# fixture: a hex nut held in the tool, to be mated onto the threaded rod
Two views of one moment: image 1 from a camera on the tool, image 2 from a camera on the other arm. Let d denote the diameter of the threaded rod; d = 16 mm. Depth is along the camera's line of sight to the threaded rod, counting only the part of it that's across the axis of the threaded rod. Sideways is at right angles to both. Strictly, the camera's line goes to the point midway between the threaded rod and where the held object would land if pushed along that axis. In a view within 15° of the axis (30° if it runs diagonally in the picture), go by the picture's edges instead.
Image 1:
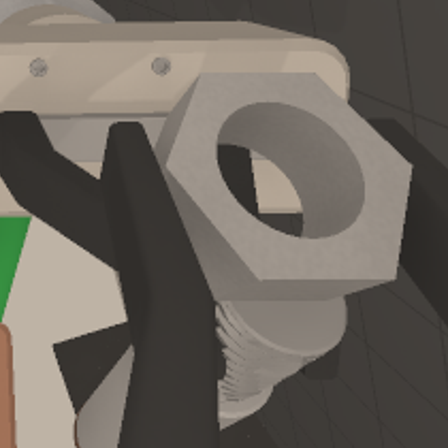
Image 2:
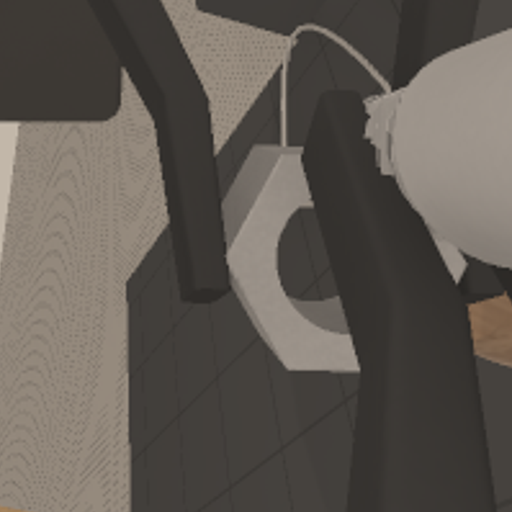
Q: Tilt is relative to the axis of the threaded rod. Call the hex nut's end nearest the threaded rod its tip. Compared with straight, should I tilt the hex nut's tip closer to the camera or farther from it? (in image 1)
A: Closer to the camera.
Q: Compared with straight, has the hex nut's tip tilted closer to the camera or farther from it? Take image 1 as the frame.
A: Farther from the camera.
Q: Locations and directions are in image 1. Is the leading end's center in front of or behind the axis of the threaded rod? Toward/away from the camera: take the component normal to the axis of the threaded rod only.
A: behind
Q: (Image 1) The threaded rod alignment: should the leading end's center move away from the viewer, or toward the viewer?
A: toward
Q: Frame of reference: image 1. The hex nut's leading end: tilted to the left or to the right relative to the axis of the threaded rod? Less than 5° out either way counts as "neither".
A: left
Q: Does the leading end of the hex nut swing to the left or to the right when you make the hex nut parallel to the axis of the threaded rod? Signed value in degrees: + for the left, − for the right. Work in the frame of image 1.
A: -8
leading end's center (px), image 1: [239, 201]
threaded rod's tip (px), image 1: [282, 289]
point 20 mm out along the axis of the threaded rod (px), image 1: [362, 221]
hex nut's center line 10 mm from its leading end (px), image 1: [274, 176]
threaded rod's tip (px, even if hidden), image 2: [365, 168]
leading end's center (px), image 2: [346, 262]
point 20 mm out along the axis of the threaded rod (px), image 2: [308, 174]
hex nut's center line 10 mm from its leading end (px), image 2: [317, 244]
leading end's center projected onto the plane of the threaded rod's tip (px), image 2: [354, 263]
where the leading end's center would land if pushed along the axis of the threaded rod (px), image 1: [233, 209]
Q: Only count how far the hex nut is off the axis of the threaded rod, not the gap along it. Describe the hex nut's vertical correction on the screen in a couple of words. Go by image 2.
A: Move it up
